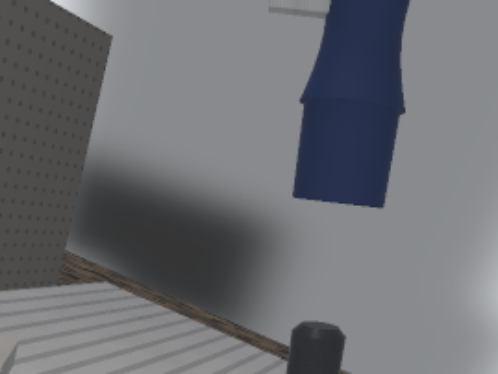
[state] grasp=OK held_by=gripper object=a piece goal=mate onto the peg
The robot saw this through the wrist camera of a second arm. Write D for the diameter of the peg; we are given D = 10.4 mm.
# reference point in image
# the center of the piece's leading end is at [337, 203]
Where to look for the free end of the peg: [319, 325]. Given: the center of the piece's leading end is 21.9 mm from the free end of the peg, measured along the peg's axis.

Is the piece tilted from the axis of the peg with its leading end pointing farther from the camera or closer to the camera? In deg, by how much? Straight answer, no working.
0 degrees
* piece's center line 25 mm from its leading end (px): [361, 42]
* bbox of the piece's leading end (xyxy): [292, 197, 383, 208]
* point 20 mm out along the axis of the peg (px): [336, 214]
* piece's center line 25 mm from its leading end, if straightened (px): [361, 42]
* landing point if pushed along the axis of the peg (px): [319, 325]
